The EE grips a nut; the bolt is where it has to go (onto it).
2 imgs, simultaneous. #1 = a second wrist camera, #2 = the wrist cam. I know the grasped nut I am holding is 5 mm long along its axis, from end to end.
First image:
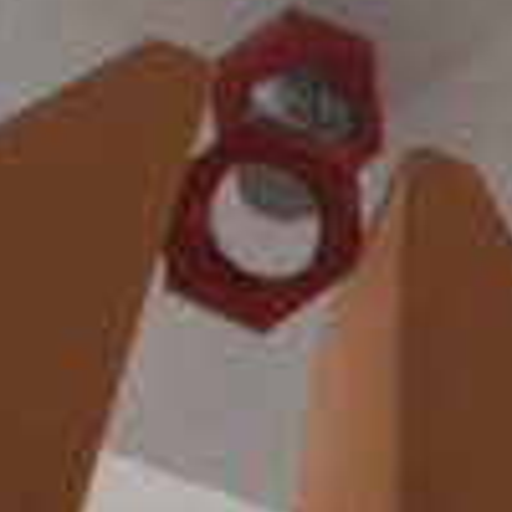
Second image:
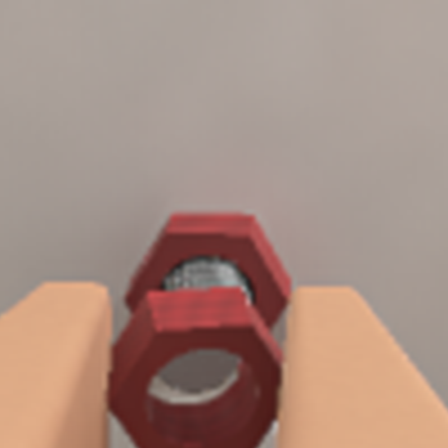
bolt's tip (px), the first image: (284, 176)
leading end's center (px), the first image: (273, 214)
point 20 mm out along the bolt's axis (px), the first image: (255, 328)
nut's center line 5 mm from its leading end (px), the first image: (253, 228)
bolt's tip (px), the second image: (195, 351)
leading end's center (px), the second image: (191, 356)
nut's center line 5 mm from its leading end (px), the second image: (202, 398)
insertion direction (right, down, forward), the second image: [-0.11, -0.20, 0.97]
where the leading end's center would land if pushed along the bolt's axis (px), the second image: (195, 337)
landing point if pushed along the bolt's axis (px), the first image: (278, 191)

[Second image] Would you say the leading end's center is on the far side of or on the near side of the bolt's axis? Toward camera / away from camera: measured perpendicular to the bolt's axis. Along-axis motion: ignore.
near side

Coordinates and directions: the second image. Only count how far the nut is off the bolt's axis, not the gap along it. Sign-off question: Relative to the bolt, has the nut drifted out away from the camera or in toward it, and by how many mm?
In toward the camera, 1 mm

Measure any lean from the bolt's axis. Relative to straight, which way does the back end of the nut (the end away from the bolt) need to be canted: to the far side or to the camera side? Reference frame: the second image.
Camera side

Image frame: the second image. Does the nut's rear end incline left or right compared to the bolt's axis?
right
